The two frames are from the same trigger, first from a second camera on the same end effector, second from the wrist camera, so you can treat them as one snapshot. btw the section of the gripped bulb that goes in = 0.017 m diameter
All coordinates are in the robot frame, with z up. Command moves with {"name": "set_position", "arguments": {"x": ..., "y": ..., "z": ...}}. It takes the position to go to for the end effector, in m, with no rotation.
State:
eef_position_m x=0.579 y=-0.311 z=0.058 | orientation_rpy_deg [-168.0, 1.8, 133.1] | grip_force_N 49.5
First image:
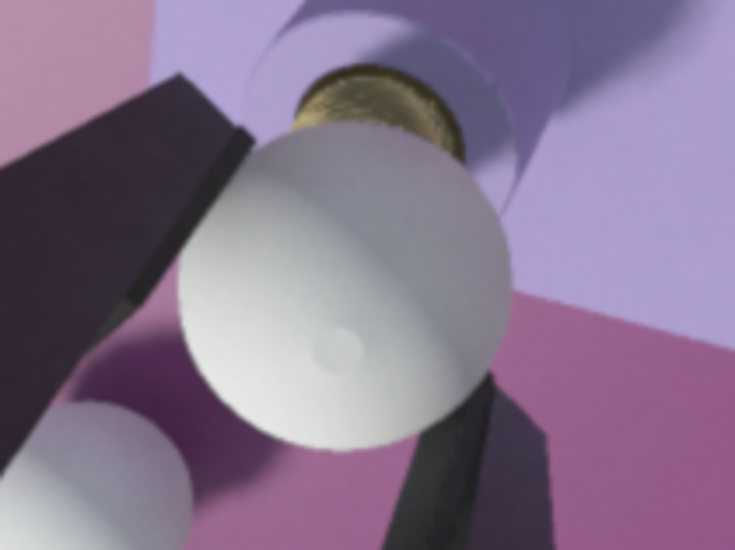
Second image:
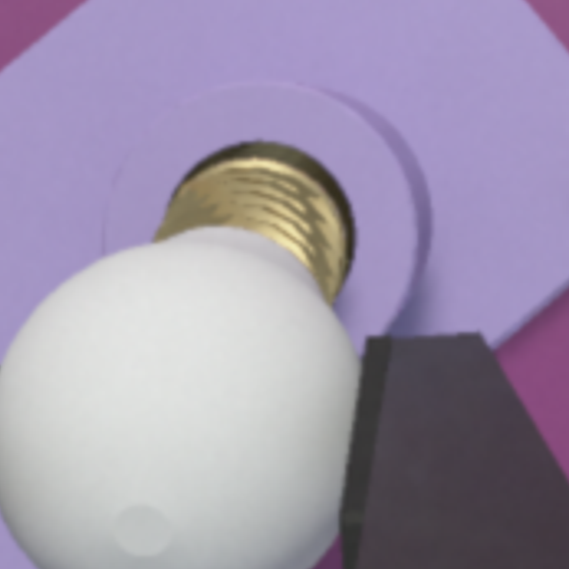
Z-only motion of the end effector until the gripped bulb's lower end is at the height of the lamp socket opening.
{"name": "set_position", "arguments": {"x": 0.579, "y": -0.311, "z": 0.055}}
